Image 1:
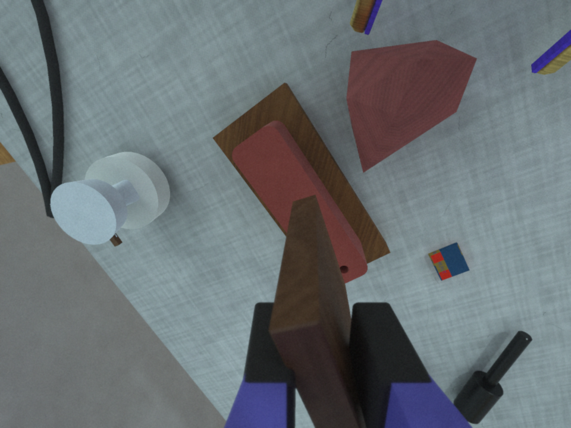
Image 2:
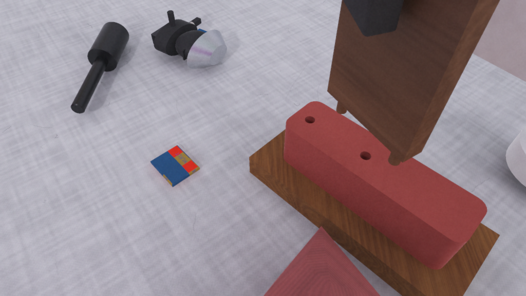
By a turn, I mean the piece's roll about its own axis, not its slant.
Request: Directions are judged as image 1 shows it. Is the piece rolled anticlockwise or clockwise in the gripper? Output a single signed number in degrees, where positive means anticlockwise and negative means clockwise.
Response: 20

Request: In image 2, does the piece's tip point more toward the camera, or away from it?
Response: away

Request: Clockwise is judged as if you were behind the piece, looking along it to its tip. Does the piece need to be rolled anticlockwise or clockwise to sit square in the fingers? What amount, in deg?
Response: clockwise, 20 deg

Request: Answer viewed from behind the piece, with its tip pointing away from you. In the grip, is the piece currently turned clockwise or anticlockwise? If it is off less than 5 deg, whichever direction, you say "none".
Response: anticlockwise

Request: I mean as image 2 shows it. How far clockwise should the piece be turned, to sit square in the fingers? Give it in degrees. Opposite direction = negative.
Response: 20
